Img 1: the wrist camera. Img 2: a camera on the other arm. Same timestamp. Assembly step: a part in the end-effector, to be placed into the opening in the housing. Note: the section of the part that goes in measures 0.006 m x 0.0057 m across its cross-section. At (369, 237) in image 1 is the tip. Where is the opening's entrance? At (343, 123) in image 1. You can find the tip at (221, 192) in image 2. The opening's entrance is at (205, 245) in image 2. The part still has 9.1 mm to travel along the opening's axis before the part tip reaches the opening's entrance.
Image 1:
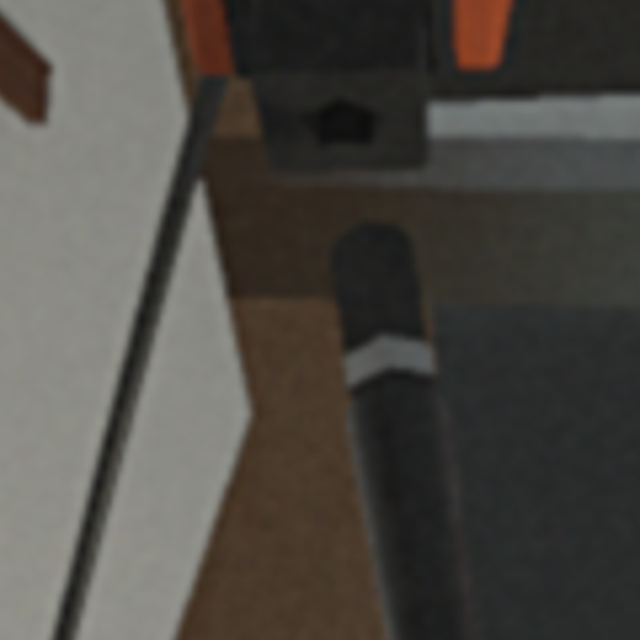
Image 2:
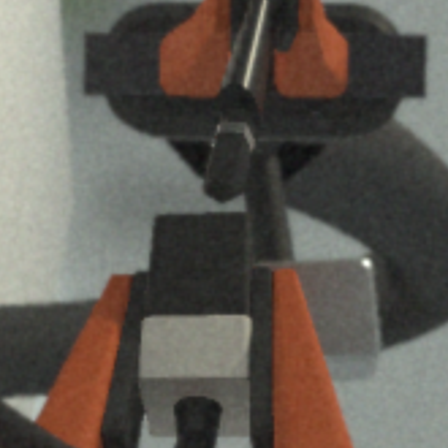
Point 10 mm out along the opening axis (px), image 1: (342, 244)
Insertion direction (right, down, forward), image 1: [-0.01, -0.95, 0.31]
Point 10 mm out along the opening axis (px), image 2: (207, 191)
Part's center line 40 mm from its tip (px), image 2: (258, 25)
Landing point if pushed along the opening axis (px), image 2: (219, 242)
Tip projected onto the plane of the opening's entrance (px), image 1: (369, 127)
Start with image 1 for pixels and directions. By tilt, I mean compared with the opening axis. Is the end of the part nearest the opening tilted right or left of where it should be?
left
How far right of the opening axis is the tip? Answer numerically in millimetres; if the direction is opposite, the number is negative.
2
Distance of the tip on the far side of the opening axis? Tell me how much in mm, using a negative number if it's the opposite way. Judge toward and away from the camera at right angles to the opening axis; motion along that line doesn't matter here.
0
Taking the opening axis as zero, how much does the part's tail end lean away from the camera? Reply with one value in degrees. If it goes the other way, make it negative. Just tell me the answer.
-1
